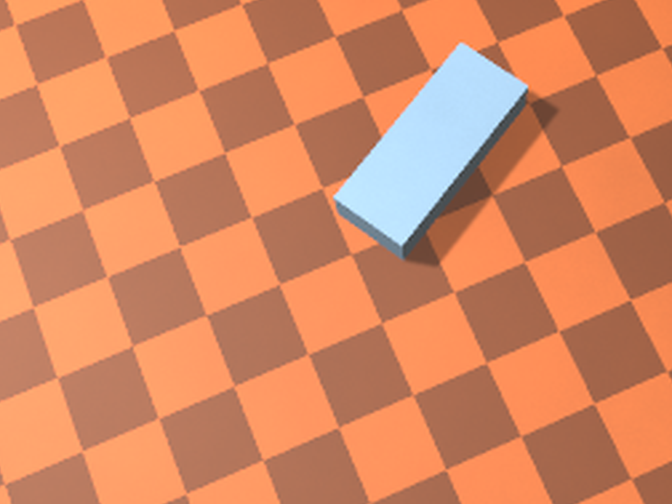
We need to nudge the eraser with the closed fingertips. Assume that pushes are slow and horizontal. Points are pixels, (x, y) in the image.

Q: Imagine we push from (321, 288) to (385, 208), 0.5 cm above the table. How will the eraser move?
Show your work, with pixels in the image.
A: In the image, it goes mostly up.
The center of mass is at (432, 150).
The push's line passes through the center of mass.
Pushing up, through the center of mass, slides it with almost no turn.
Answer: It slides along with almost no turn.
